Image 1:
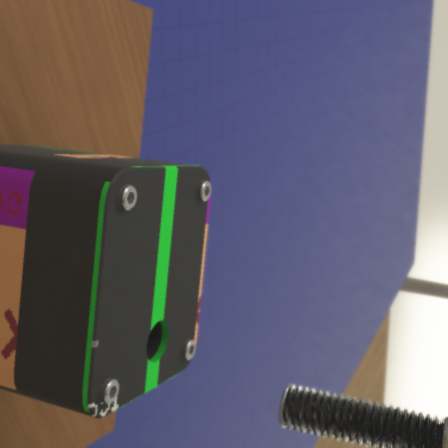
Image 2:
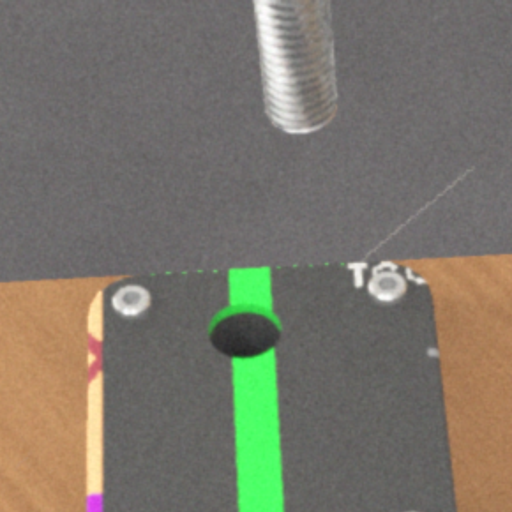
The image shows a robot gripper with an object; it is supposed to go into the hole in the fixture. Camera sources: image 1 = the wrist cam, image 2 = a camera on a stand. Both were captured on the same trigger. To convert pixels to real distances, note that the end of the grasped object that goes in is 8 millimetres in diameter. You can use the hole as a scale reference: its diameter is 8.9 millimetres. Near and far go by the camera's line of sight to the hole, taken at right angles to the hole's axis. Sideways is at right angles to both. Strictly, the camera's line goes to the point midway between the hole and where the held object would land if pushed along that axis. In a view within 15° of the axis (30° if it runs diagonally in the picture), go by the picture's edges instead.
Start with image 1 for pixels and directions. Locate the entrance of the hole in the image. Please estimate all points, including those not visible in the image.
x=157, y=341
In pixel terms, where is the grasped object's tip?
x=285, y=405
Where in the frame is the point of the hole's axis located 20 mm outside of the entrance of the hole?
x=244, y=362
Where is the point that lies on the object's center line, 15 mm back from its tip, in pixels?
x=366, y=422
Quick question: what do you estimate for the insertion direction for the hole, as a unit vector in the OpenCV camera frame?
[-0.92, -0.11, 0.39]
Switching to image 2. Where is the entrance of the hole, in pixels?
x=244, y=330
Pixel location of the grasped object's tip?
x=301, y=109
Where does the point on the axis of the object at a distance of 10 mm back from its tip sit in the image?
x=295, y=40
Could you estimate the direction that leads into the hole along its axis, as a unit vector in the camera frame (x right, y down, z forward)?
[0.03, 0.54, 0.84]
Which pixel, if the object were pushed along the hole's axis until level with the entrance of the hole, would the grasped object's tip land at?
x=307, y=307
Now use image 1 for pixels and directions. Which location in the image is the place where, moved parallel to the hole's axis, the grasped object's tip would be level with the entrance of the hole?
x=136, y=366
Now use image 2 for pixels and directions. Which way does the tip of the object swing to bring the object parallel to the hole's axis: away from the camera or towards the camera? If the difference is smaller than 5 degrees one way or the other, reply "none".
none
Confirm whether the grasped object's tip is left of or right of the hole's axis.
Right
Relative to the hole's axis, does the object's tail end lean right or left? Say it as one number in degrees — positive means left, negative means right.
3
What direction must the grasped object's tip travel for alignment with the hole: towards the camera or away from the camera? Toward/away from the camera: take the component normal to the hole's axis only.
Towards
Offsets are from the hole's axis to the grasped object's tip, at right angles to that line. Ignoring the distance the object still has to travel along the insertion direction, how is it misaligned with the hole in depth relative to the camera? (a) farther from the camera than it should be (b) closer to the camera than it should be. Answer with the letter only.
a
